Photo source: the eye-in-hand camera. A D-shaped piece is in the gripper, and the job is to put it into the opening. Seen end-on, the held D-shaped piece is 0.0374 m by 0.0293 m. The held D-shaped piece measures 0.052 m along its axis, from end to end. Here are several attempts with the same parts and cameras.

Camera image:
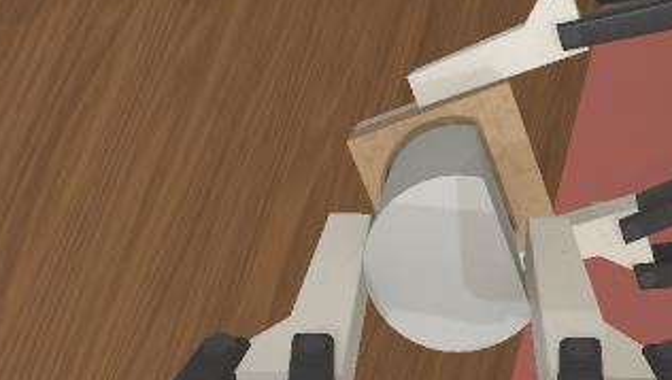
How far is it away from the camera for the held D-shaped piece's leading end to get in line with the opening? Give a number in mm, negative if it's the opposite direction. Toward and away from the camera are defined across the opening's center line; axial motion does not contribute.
-0.6

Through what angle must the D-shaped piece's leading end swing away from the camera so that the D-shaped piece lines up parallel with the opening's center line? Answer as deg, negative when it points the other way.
0

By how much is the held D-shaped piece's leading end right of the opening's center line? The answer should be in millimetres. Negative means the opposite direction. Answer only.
0.1

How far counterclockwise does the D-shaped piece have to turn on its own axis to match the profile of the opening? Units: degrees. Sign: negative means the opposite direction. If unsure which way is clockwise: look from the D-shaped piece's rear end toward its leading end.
0

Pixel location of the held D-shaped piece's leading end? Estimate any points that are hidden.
(457, 194)

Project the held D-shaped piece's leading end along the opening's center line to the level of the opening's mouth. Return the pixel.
(457, 192)

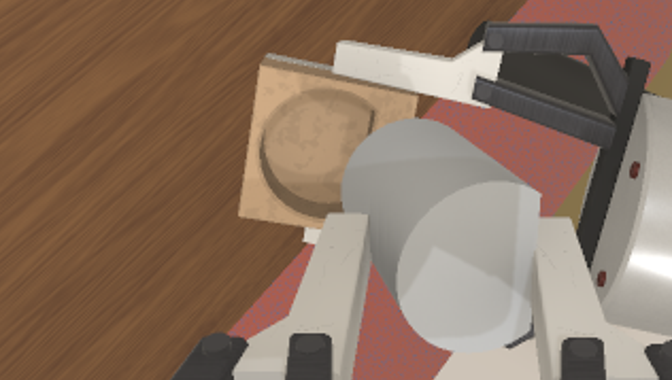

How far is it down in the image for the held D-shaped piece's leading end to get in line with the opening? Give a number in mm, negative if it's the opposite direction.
-2.0

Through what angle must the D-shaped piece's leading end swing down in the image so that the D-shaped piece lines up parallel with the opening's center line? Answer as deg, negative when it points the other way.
2

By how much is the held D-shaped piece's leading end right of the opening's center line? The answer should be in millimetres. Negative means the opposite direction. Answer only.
21.8

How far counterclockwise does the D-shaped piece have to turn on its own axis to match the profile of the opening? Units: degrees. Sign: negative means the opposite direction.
-11

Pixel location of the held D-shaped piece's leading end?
(412, 188)

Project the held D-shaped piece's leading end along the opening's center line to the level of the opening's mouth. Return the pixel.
(402, 161)

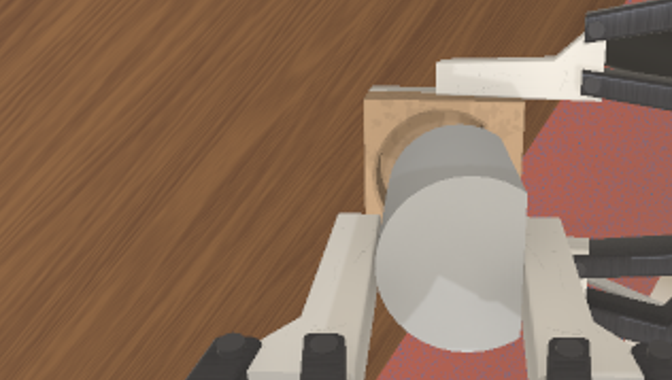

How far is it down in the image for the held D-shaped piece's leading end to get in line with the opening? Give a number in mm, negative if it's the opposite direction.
0.4

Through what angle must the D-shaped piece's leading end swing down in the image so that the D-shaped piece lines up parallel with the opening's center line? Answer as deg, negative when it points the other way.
0

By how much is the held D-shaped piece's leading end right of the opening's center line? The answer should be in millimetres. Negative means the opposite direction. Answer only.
4.1

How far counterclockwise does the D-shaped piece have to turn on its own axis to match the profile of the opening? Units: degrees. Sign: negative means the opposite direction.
0

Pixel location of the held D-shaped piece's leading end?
(458, 194)

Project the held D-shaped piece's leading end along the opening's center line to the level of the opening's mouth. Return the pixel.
(457, 177)
